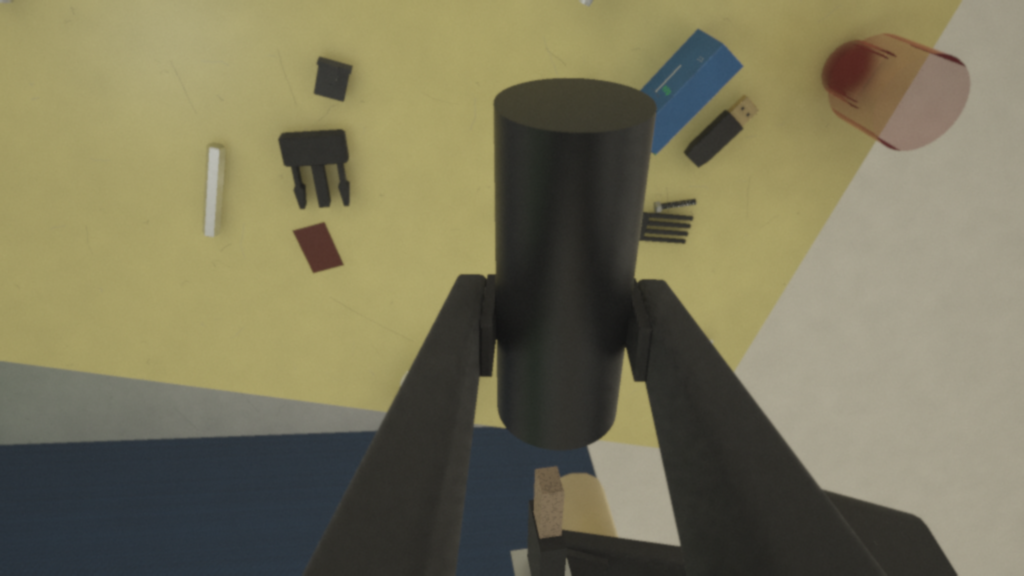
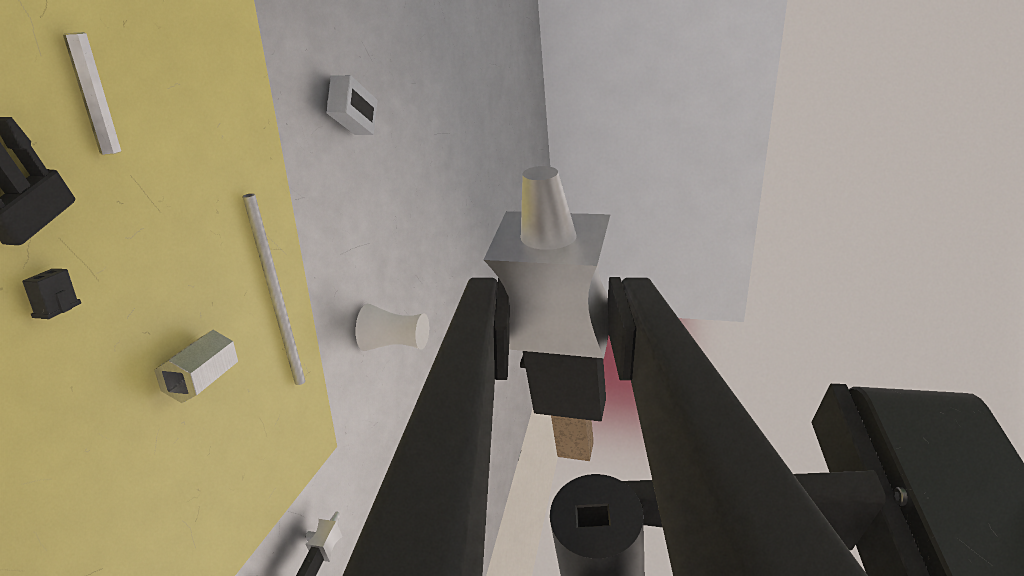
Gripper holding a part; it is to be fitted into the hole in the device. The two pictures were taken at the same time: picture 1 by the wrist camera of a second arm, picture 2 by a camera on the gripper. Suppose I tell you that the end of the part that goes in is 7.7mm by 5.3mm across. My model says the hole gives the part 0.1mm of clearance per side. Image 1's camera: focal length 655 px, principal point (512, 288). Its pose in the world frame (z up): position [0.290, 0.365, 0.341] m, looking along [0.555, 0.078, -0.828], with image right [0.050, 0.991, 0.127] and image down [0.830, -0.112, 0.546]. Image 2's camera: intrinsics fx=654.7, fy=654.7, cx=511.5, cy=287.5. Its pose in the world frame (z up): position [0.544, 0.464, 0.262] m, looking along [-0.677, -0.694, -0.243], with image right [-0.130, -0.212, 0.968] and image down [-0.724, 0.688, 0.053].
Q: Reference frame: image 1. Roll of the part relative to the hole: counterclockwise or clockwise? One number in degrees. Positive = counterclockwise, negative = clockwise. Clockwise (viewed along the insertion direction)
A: -14
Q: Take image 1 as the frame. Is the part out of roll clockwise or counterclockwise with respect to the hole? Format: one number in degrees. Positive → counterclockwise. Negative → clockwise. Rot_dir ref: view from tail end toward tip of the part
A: -14
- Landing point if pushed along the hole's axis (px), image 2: (583, 512)
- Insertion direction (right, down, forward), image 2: [0.14, 0.76, 0.64]
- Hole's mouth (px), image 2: (592, 515)
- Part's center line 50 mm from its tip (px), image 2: (555, 288)
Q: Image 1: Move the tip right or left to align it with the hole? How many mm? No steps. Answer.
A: Right, 0.9 mm
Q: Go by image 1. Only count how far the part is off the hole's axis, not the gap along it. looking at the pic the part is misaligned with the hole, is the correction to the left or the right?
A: to the right
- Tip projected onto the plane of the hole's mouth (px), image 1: (554, 393)
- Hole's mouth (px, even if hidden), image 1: (558, 401)
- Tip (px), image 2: (575, 450)
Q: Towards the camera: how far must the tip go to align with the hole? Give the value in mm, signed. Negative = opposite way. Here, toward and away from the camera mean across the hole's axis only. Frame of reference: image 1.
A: 2.2
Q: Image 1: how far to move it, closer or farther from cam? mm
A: closer, 2.2 mm
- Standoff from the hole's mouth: 27.2 mm
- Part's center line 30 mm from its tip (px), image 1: (545, 556)
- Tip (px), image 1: (549, 480)
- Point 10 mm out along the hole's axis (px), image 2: (590, 493)
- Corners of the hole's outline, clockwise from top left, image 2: (576, 506), (607, 504), (609, 524), (578, 526)
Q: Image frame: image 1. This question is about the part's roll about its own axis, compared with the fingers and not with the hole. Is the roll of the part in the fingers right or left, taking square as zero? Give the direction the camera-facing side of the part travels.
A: Right
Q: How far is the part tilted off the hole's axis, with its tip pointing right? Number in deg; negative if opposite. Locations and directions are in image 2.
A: 0
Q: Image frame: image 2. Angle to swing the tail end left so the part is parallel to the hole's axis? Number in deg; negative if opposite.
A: 0
